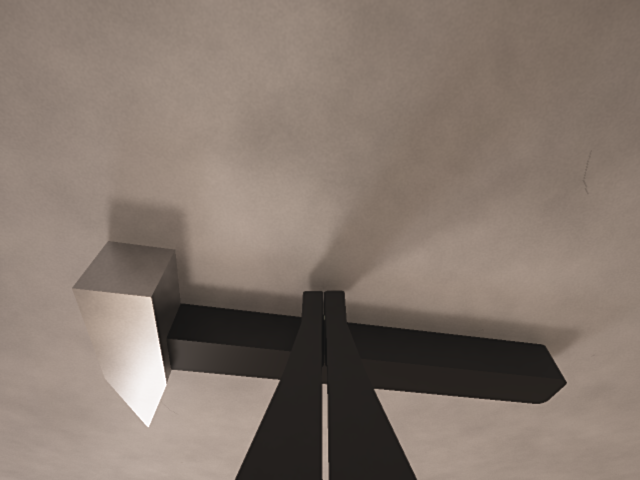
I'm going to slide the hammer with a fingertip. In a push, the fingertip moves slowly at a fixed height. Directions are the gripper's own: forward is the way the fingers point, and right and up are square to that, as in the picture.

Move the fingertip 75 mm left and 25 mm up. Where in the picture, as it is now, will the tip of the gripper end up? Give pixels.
(122, 254)

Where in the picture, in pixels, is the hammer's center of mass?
(169, 337)

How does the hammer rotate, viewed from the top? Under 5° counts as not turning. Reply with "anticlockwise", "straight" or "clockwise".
anticlockwise
